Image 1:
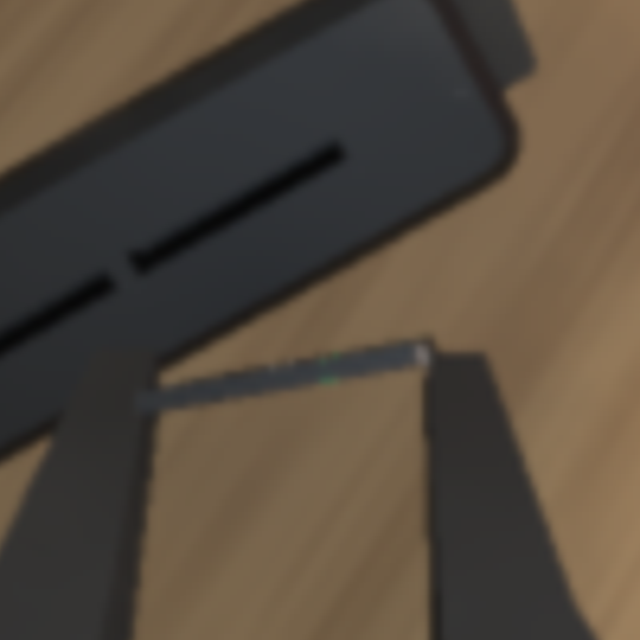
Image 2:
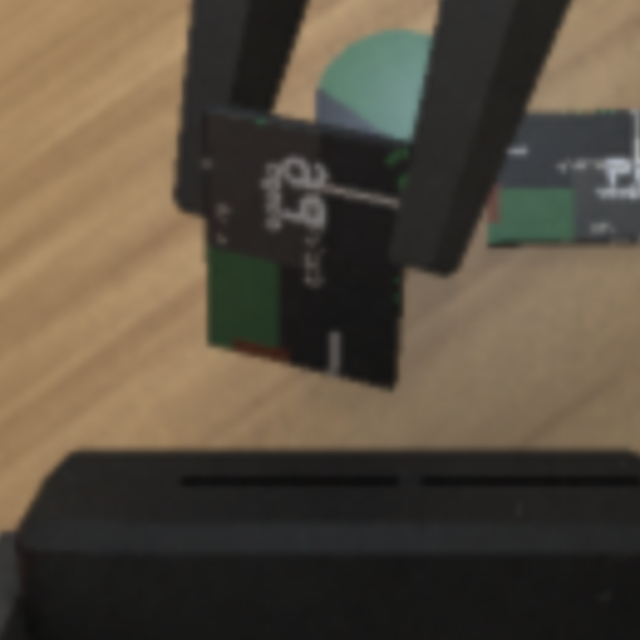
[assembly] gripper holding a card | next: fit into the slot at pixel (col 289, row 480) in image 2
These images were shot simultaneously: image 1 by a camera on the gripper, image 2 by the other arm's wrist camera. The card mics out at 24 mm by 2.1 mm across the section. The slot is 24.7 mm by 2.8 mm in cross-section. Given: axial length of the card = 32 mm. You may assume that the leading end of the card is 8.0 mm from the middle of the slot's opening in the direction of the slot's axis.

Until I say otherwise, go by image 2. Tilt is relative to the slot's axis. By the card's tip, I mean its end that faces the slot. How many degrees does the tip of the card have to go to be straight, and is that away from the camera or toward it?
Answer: 17°, toward the camera
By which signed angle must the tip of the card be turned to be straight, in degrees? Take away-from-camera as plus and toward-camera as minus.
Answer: -17°
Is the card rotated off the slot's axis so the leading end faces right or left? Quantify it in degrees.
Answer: left, 2°
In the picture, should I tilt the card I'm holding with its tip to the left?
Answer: No
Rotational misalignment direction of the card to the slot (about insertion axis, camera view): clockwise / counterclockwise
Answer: clockwise
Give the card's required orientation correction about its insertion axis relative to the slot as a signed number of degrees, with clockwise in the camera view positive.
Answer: -19°
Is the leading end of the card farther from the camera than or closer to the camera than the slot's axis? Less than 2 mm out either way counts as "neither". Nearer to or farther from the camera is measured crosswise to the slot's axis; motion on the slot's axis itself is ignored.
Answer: farther
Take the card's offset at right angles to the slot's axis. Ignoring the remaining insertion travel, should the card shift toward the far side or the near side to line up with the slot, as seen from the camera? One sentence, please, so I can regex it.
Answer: It should shift toward the near side.
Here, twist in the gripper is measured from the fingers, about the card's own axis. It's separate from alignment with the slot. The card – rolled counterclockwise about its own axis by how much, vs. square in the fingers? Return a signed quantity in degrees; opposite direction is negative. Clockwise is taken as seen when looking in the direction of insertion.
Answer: 11
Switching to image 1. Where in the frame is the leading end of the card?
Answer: x=318, y=366
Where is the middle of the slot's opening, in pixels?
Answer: x=236, y=207
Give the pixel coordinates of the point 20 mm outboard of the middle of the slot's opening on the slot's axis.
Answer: x=244, y=246
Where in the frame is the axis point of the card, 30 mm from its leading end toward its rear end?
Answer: x=277, y=379
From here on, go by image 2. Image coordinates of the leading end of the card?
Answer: x=301, y=364
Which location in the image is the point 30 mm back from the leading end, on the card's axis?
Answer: x=305, y=140
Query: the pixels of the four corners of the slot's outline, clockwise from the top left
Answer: x=182, y=475, x=399, y=475, x=399, y=485, x=178, y=485
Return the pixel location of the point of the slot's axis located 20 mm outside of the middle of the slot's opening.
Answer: x=284, y=307
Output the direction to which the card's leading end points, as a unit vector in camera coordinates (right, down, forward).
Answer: [-0.03, 0.78, 0.62]
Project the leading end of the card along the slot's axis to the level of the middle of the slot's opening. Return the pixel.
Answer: x=302, y=426
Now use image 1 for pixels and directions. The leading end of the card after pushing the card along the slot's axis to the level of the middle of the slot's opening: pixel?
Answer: x=312, y=346
